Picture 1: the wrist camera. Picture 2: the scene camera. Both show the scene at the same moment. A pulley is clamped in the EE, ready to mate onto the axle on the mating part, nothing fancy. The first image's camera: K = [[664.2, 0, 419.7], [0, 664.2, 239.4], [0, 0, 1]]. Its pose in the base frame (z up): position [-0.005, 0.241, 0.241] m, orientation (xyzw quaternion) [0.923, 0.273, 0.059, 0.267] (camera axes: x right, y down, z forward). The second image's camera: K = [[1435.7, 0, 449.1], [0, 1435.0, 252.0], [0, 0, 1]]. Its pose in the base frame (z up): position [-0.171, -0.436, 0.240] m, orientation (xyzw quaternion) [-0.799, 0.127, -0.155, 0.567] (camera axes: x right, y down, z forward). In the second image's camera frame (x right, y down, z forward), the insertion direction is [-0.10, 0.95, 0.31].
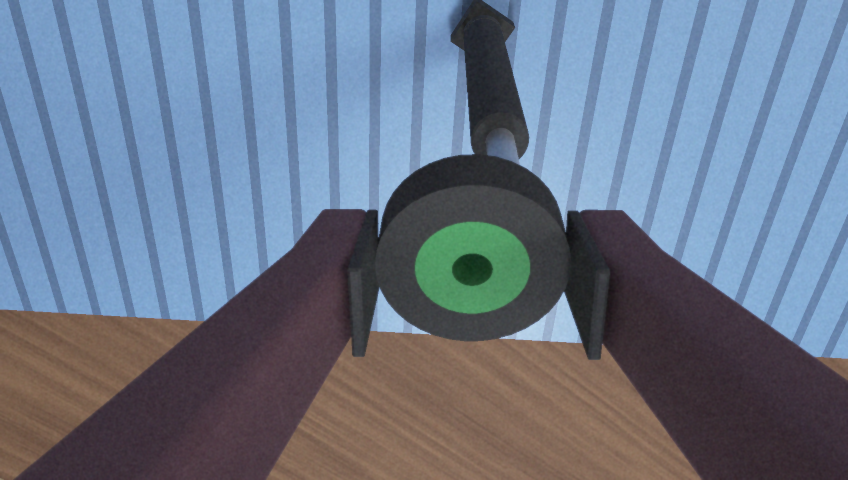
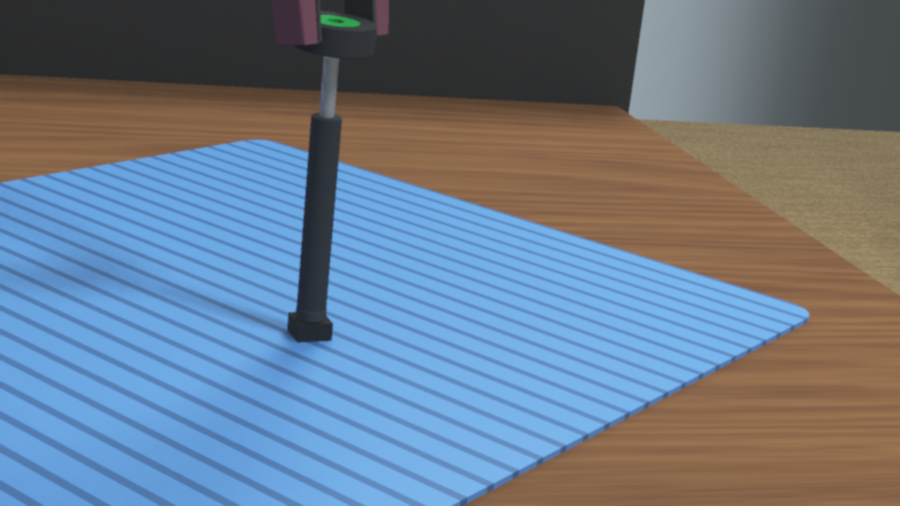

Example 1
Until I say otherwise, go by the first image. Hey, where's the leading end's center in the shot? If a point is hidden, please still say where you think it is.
(470, 232)
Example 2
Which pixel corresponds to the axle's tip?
(508, 193)
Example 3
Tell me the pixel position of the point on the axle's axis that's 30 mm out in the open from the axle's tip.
(521, 272)
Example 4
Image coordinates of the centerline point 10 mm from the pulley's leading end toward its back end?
(471, 261)
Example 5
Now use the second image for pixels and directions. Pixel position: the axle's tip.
(331, 57)
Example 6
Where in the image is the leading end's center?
(332, 48)
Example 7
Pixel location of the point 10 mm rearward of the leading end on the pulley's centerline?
(334, 27)
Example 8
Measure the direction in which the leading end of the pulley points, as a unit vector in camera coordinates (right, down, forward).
[-0.15, 0.93, 0.34]
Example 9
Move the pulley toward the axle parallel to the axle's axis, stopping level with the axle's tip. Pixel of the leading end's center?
(331, 61)
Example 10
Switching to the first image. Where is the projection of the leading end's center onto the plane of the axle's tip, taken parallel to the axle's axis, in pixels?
(470, 218)
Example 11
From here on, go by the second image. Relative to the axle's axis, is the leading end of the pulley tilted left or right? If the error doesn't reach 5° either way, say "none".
none
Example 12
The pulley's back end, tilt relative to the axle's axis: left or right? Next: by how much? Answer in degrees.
right, 2°
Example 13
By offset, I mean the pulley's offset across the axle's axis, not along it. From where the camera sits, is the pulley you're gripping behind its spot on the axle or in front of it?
In front
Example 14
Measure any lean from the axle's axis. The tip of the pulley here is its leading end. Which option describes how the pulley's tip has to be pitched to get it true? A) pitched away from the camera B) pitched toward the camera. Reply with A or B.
B
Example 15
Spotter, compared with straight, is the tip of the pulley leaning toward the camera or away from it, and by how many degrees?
Away from the camera, 2°
